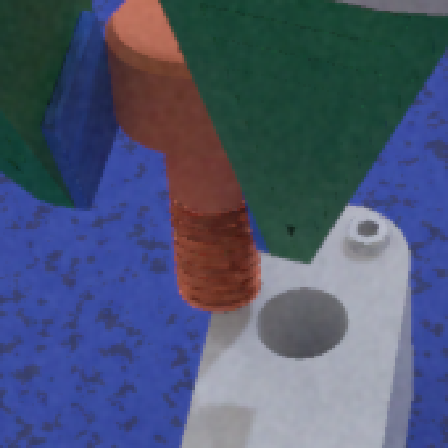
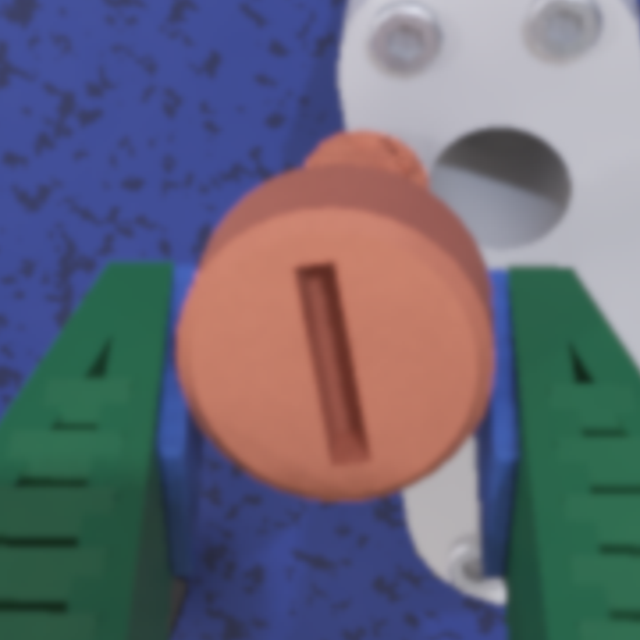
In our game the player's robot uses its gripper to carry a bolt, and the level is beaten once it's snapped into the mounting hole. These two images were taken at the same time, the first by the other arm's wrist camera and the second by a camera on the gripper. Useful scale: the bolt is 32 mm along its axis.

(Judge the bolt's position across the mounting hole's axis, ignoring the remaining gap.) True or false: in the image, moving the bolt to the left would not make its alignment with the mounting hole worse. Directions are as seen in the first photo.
False
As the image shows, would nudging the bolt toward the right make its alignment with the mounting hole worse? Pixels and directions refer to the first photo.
No
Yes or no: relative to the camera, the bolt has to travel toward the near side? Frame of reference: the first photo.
Yes
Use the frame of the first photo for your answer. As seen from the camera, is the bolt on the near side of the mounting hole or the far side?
far
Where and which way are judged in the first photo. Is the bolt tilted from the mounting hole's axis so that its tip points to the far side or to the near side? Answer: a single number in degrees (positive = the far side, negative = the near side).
-10
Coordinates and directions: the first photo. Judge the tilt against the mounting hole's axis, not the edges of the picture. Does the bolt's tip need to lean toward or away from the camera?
It needs to lean away from the camera.
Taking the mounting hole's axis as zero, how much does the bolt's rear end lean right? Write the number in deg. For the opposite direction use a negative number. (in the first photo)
+5
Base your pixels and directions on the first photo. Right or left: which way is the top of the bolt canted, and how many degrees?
Right, 5 degrees
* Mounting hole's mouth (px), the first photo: [302, 322]
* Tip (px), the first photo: [219, 288]
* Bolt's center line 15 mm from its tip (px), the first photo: [210, 173]
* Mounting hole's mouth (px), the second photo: [499, 189]
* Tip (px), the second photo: [364, 189]
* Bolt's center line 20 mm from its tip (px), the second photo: [346, 289]
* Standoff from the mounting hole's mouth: 2.4 mm
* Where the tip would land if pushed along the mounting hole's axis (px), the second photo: [366, 174]
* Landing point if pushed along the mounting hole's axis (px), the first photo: [222, 302]
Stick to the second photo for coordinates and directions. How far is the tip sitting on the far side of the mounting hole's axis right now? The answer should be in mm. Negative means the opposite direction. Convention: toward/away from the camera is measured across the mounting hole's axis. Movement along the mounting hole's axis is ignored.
-0.5
